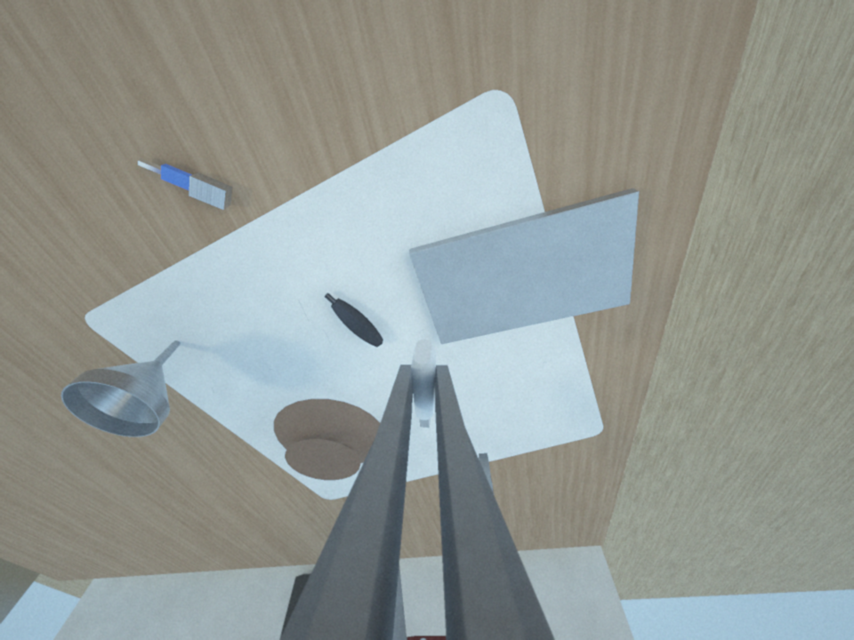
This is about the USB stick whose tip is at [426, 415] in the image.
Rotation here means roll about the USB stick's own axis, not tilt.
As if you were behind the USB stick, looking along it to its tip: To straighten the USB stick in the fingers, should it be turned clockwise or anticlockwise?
Anticlockwise

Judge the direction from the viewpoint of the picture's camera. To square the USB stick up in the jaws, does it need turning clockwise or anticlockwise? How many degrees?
Anticlockwise, 5.9°

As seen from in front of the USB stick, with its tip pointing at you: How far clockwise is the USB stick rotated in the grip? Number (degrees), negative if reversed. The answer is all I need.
-5.9
